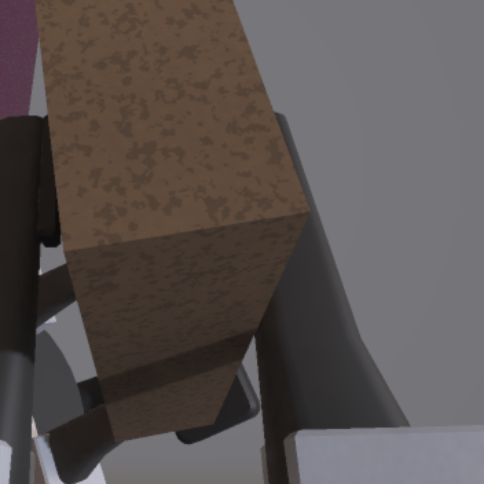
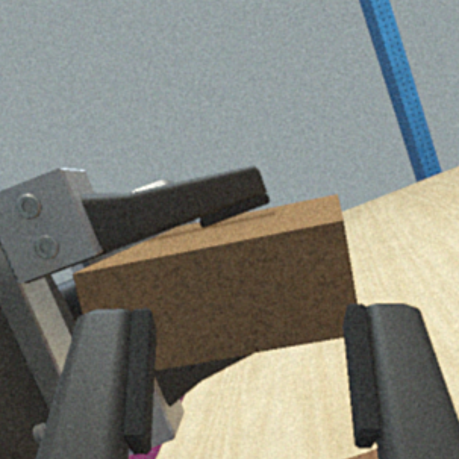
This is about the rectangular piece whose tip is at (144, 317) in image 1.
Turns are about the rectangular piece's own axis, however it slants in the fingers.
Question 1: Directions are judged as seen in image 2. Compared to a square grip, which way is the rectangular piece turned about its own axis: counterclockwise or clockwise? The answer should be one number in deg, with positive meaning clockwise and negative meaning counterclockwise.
9
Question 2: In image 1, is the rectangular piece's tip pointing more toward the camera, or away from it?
away
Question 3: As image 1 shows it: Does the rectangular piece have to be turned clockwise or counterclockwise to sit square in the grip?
clockwise
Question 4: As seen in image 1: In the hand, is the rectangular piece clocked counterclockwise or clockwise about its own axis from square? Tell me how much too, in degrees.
counterclockwise, 9°
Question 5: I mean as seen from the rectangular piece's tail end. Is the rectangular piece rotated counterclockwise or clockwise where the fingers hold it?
counterclockwise
